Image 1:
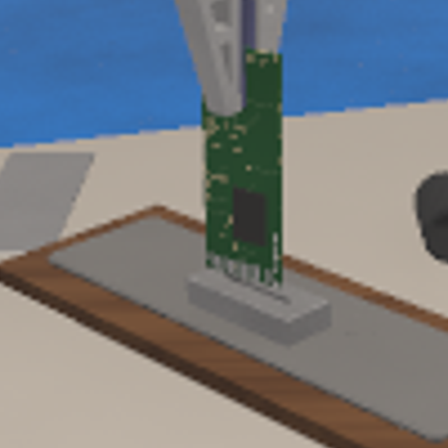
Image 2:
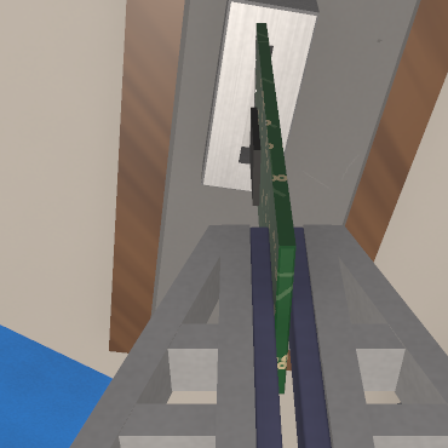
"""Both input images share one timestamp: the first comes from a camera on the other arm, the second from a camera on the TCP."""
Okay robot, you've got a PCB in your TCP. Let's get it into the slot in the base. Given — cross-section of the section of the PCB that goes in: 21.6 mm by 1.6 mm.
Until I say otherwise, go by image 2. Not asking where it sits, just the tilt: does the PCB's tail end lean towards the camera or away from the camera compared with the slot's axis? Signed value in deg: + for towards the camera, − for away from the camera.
0

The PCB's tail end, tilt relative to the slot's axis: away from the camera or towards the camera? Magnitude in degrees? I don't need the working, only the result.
0°

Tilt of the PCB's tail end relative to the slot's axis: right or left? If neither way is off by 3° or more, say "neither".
neither

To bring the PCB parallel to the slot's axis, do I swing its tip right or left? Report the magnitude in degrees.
Right, 1°

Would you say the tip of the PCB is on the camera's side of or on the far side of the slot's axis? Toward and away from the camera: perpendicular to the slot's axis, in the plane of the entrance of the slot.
Camera's side

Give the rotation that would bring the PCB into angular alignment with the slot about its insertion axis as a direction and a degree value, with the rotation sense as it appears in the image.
clockwise 9 deg

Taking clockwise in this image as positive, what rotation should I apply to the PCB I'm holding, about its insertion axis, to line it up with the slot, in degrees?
+9°
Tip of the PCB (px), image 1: [244, 276]
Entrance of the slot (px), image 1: [257, 288]
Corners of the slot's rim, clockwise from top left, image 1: [221, 275], [228, 273], [293, 300], [287, 303]
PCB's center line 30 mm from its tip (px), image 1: [242, 156]
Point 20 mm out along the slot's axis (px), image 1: [255, 208]
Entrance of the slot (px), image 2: [254, 107]
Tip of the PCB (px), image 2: [259, 89]
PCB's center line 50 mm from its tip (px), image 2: [279, 295]
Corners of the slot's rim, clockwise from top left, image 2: [260, 43], [273, 45], [249, 164], [238, 162]
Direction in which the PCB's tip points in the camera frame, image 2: [-0.02, -0.67, 0.74]
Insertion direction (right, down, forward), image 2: [0.00, -0.67, 0.74]
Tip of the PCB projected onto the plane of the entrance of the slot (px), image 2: [259, 84]
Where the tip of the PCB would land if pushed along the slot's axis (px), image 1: [244, 282]

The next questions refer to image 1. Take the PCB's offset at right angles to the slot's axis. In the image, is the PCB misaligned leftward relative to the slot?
Yes
